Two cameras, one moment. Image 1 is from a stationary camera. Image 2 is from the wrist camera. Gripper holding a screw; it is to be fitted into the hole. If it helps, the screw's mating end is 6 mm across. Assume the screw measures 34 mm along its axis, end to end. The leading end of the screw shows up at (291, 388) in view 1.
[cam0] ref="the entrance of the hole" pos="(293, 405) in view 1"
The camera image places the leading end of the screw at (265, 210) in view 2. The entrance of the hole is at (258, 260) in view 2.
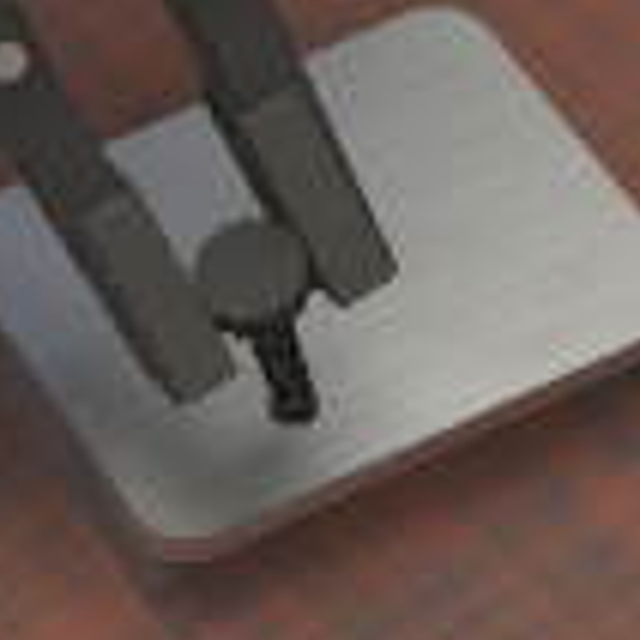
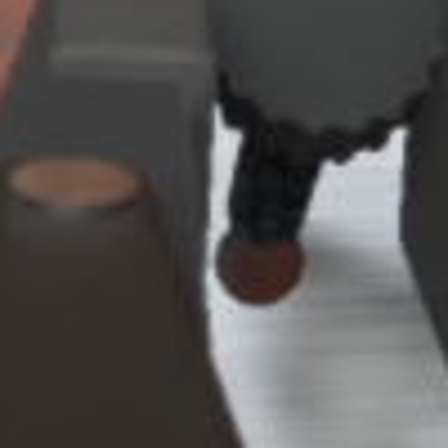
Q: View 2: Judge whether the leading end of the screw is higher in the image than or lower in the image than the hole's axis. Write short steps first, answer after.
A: Tip at (265, 210), hole at (258, 260)
Gap along the axis ≈ 7.0 mm
Pushed straight in, it lands at (284, 237)
Its miss has a component of 21.1 px up in the image
Scale that way ≈ 12.92 px/mm
Offset = 21.1 / 12.92 = 1.6 mm
=> Higher

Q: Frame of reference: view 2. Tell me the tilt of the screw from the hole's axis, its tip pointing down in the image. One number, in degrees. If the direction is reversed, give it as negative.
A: 1

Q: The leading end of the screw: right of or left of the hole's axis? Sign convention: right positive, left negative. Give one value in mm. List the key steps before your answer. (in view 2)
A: Tip at (265, 210), hole at (258, 260)
Gap along the axis ≈ 7.0 mm
Pushed straight in, it lands at (284, 237)
Its miss has a component of 27.4 px right
Scale that way ≈ 12.81 px/mm
Offset = 27.4 / 12.81 = 2.1 mm
=> 2.1
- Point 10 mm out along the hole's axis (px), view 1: (301, 359)
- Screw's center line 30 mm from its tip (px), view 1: (254, 284)
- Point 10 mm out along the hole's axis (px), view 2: (228, 223)
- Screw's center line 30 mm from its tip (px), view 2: (312, 45)
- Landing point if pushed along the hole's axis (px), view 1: (286, 420)
